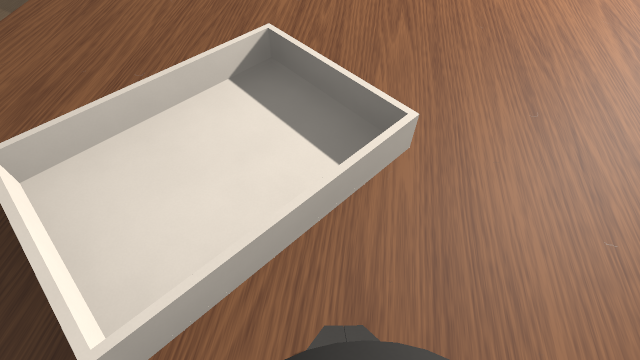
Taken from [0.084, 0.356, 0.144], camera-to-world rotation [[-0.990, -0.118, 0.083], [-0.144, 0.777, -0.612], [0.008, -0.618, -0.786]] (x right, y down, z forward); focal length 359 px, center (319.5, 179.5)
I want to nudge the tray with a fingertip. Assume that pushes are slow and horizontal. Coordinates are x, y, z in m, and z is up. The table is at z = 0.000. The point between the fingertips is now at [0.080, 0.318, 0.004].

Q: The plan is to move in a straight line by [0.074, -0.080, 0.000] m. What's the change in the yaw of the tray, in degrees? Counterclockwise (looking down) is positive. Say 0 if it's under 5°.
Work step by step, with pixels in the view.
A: The push goes from [343, 333] to [219, 153].
In the view, it goes mostly up.
The center of mass is at [218, 157].
The push's line passes through the center of mass.
Pushing up, through the center of mass, slides it with almost no turn.
Answer: 0

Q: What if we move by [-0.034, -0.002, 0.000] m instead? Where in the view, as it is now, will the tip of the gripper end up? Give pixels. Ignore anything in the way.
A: [437, 341]

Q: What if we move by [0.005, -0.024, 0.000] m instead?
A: [336, 272]
